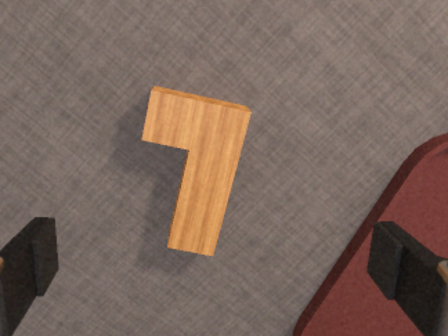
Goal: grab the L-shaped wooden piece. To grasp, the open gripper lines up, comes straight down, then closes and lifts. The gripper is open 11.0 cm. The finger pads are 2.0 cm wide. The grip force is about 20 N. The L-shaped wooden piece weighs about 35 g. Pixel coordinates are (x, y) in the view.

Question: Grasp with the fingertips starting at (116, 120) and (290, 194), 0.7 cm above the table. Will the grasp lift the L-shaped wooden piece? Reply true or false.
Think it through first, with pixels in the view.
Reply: Way in: clear.
The fingers overlap it by 1.2 cm from their tips.
Width at the pads: 5.6 cm
Once gripped, the pads press on it about 5° from head-on.
Weight: about 35 g
Center of mass: (198, 163), 0.9 cm horizontally from the middle of where it's gripped
The pads can hold that.
Answer: true
